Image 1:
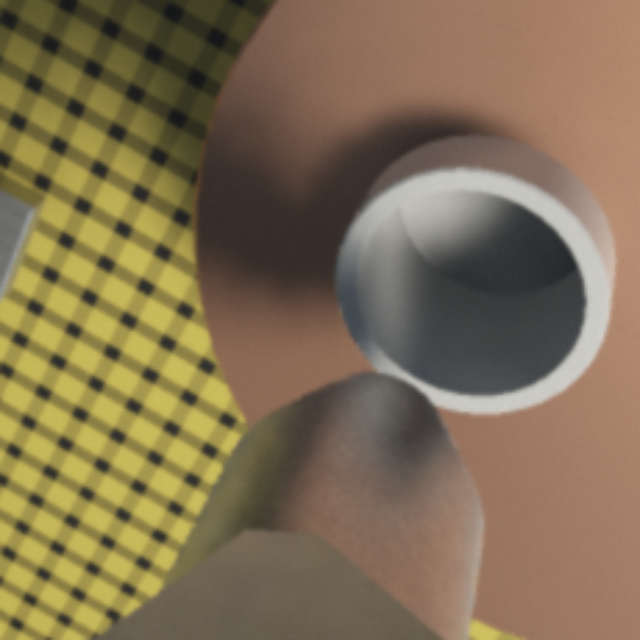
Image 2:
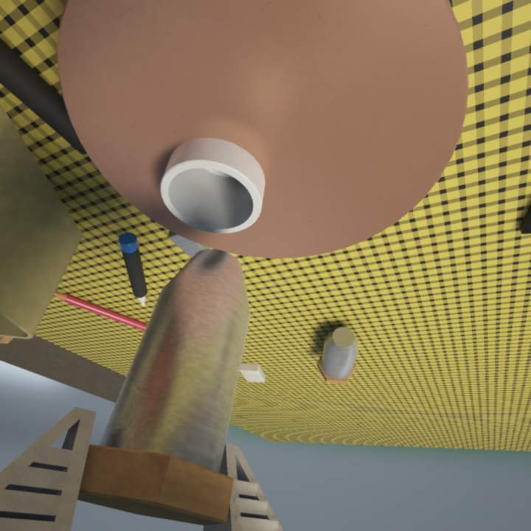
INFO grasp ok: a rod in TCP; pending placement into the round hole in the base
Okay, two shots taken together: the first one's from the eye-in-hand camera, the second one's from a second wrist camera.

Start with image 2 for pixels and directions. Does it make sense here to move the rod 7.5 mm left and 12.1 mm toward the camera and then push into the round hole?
Not yet. Tilt the rod's rear end 3° right and 5° away from the camera, pivoting on its tip. Then make that move, and push it straight in.
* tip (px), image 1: (374, 438)
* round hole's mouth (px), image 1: (468, 296)
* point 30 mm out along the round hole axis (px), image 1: (426, 421)
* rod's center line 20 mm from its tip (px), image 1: (345, 526)
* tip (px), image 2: (217, 266)
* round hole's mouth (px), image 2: (211, 201)
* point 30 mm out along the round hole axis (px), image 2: (192, 271)
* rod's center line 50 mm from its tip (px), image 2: (176, 406)
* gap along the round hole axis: 18.3 mm
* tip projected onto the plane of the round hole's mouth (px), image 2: (226, 227)
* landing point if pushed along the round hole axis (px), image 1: (403, 363)
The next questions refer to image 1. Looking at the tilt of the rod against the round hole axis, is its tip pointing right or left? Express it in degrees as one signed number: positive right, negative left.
-2
